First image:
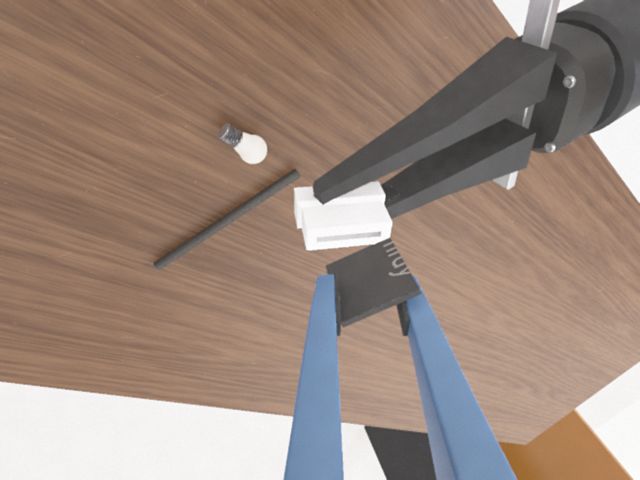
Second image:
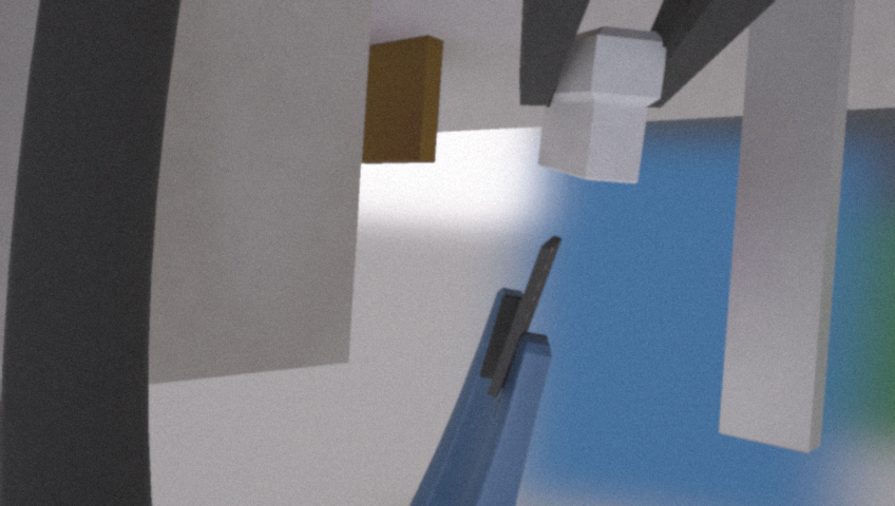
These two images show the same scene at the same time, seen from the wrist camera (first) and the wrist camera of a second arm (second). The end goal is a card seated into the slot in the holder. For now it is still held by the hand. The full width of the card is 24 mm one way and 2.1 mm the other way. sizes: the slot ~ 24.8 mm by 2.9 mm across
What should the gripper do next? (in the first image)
Tilt the card's back end 14 degrees further from the camera, pivoting on its leading end. Turn it 23 degrees clockwise, as seen from its back end. Move the card 1 mm to the left and 4 mm further from the camera. Then guide it straight in.

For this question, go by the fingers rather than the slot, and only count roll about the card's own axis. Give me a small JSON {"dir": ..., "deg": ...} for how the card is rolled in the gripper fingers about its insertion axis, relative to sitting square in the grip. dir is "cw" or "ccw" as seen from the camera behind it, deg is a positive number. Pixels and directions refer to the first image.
{"dir": "ccw", "deg": 24}

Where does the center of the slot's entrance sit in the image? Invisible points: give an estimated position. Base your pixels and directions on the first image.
[349, 236]

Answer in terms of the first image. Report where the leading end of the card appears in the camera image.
[358, 253]

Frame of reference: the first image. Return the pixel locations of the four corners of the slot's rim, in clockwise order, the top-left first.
[316, 236], [381, 230], [380, 236], [316, 242]

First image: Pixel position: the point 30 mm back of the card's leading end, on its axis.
[379, 304]

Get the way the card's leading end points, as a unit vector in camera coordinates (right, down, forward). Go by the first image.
[-0.12, -0.45, 0.88]

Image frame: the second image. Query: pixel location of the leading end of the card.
[552, 241]

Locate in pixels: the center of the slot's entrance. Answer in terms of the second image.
[582, 173]

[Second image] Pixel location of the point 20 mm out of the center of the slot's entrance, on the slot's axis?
[571, 269]

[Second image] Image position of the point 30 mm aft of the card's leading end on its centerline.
[504, 371]

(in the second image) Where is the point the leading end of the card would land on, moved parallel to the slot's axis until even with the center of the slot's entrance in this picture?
[560, 172]

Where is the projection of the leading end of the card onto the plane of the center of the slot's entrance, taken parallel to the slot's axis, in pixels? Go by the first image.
[349, 227]
